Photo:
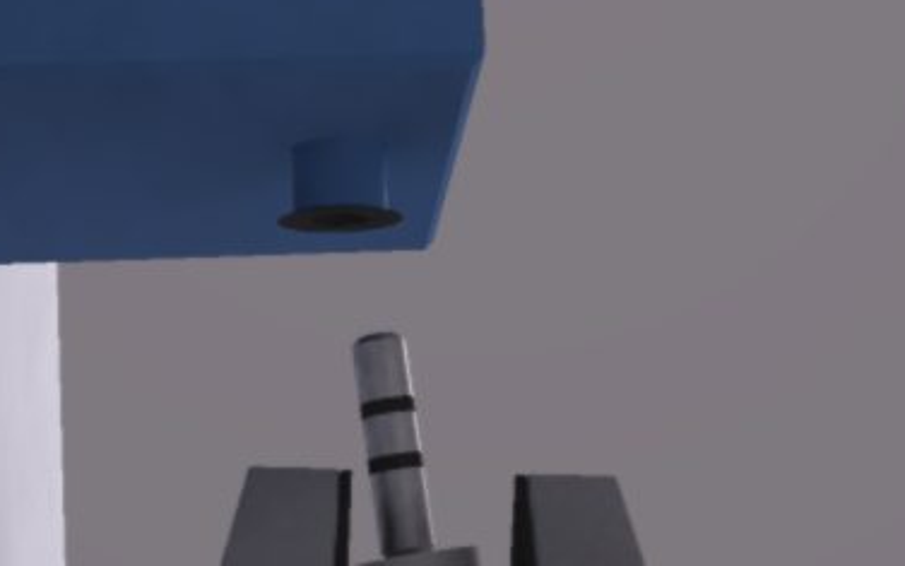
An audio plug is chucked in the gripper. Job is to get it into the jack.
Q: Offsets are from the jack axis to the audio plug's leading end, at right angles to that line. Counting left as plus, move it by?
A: 2.2 mm
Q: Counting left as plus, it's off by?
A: -2.2 mm
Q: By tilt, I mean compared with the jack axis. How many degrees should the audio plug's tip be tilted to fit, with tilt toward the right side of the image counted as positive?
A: 6.5°
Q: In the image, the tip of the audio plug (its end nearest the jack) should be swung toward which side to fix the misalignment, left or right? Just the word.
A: right
